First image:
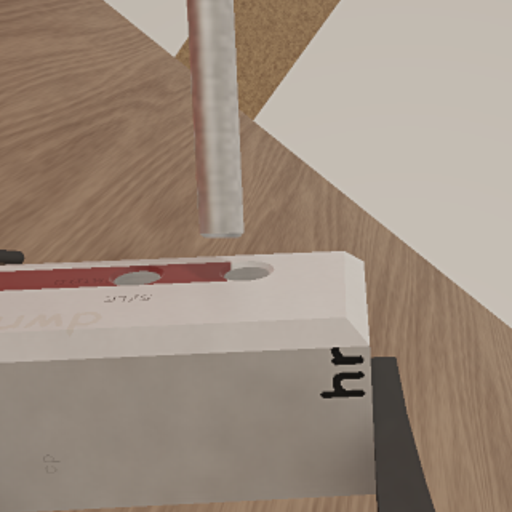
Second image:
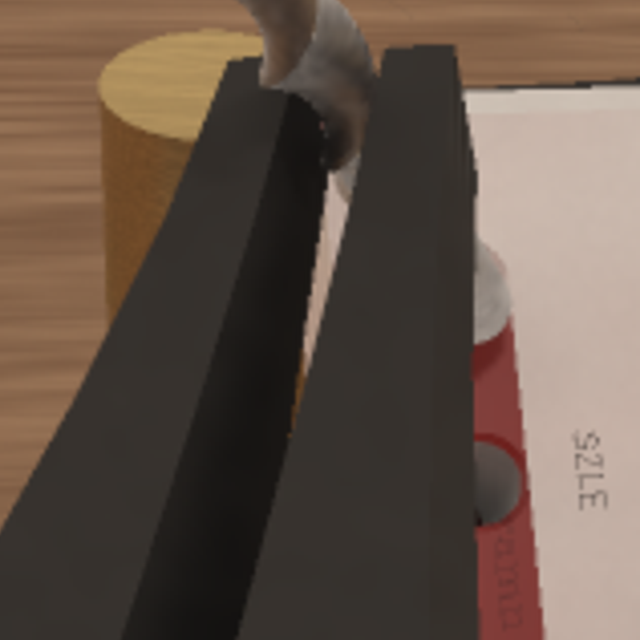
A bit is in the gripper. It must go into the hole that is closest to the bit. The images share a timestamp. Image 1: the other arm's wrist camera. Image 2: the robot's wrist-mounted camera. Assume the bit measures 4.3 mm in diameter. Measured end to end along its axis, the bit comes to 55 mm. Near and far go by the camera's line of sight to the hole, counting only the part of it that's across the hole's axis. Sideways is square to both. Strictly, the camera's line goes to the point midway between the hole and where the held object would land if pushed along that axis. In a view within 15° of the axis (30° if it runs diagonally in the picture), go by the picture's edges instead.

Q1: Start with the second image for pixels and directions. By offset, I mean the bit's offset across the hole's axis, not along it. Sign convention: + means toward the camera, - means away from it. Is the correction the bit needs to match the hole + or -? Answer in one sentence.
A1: The correction is -.
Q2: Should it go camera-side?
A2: No.
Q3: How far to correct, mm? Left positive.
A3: 1.1 mm
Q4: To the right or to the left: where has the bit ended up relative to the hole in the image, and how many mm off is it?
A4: To the right, 1.1 mm
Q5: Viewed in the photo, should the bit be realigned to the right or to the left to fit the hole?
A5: Left
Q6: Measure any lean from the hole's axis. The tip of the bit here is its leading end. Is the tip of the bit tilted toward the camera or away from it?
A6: away
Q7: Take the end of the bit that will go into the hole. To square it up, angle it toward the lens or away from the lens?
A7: Toward the lens
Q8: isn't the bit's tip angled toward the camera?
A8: no
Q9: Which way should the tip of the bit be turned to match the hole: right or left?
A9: Left
